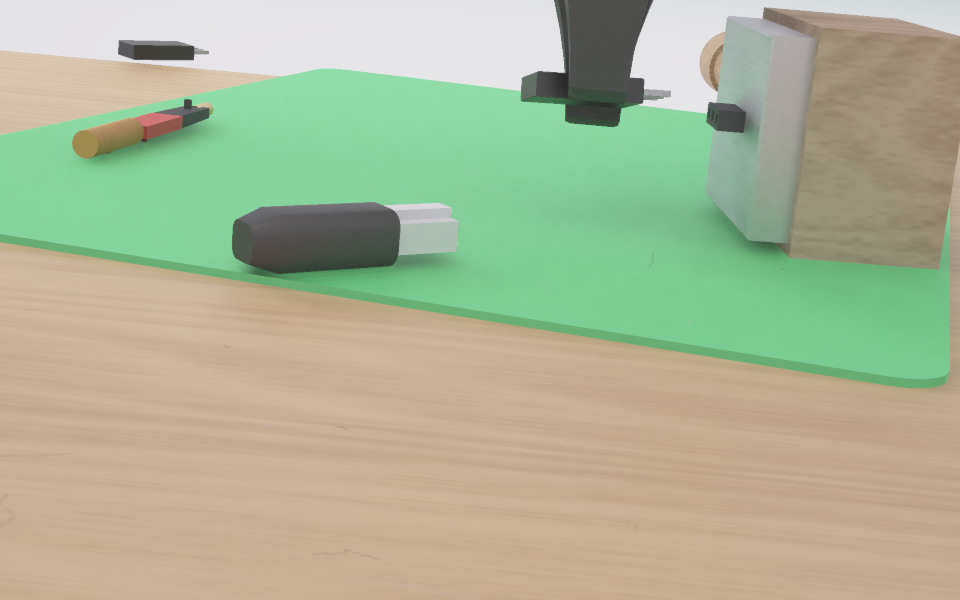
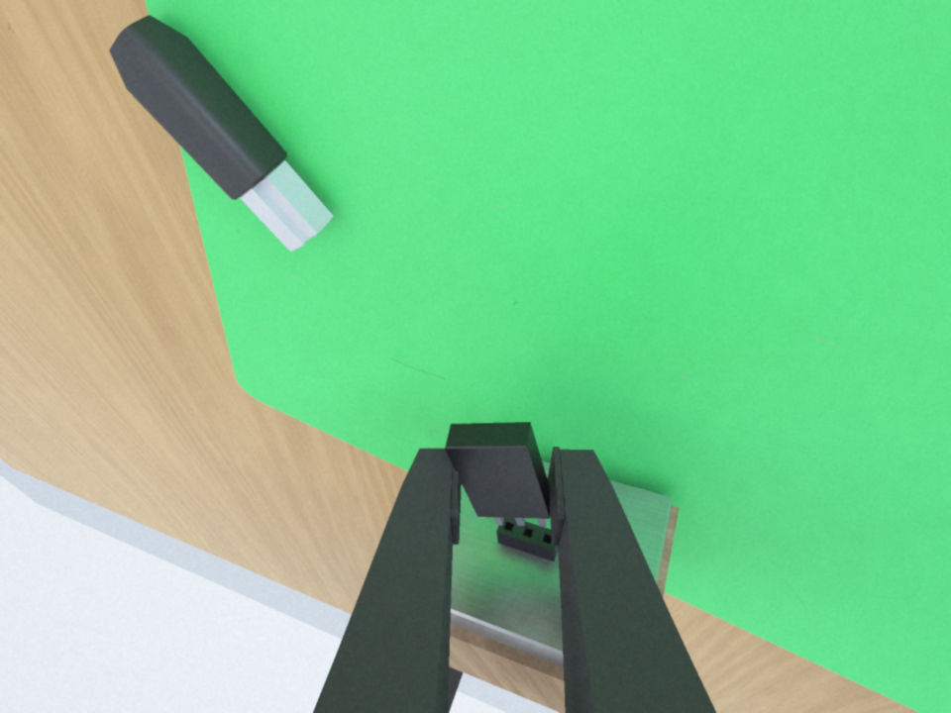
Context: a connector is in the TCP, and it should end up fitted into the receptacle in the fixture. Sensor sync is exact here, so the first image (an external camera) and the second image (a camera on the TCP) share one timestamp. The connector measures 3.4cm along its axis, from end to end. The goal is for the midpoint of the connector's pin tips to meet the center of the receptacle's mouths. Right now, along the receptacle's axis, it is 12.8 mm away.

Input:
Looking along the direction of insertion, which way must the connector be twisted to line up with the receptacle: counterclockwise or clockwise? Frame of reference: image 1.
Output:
clockwise
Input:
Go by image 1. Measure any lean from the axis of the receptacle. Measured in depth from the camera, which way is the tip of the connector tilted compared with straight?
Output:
Away from the camera
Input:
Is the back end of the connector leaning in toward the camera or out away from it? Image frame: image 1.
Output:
toward
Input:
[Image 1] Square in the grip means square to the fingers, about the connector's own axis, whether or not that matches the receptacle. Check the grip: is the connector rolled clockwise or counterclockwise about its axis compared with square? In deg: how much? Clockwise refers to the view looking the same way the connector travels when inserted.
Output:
clockwise, 9°
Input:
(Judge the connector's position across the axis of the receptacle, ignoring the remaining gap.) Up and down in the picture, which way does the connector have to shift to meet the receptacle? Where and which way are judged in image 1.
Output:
Down
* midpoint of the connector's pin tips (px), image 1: [663, 95]
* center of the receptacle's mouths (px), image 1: [712, 116]
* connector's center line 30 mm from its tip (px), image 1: [545, 87]
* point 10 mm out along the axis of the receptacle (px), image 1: [672, 112]
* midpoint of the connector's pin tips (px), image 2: [521, 522]
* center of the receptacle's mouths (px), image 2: [528, 531]
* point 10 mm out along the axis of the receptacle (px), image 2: [526, 513]
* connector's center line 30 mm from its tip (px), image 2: [492, 447]
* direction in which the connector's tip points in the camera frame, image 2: [0.25, 0.69, 0.68]
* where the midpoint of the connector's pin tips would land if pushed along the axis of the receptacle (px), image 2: [523, 546]
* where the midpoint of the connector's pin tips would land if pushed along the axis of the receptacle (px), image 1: [714, 99]
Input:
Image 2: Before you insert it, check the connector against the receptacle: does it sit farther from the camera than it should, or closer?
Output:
Closer
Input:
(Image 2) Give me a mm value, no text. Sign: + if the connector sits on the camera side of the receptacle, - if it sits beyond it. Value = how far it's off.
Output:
4
